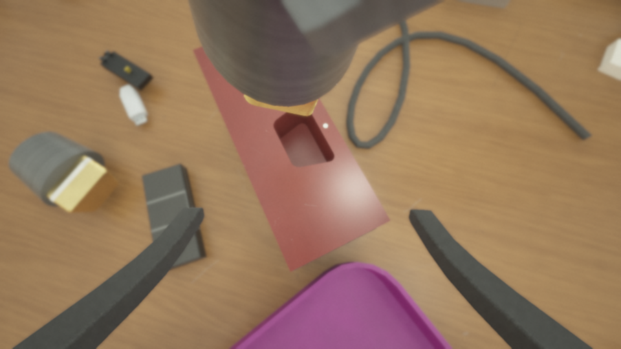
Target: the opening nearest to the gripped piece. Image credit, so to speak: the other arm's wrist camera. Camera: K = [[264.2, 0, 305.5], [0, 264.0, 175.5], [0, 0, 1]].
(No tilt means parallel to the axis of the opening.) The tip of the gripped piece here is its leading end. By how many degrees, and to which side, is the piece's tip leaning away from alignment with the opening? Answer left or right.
8 degrees, left

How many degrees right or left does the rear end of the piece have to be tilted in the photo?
8° left.

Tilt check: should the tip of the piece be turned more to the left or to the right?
right

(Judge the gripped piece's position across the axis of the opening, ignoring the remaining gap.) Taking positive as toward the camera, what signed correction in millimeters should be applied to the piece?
-2.3 mm

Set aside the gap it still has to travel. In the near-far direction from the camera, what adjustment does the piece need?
Move it farther from the camera.

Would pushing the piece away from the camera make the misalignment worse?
No

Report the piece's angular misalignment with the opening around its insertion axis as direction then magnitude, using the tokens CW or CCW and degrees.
CW 19

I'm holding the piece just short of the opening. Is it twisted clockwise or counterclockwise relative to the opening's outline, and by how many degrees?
Clockwise, 19 degrees.

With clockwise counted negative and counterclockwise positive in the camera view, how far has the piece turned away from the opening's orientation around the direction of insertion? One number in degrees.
-19°

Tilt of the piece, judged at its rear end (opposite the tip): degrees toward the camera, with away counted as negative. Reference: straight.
10°

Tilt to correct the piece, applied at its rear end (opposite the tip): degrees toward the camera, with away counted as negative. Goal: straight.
-10°

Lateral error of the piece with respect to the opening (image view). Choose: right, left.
Left

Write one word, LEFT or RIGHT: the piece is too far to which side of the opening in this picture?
LEFT

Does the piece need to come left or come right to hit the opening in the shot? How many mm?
Right, 6.1 mm
